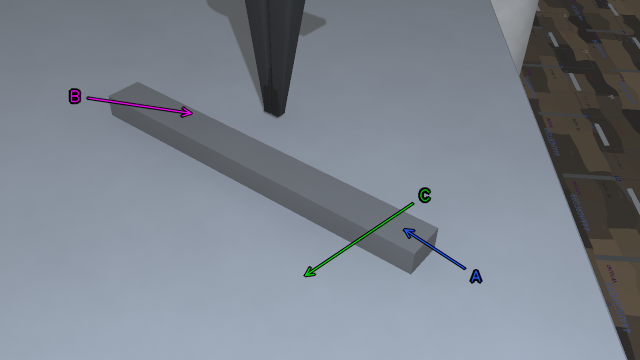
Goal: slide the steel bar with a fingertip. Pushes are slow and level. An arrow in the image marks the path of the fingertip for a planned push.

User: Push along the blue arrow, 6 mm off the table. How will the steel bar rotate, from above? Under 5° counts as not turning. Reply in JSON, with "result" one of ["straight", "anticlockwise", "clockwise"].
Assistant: {"result": "straight"}

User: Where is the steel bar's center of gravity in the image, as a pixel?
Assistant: [254, 164]
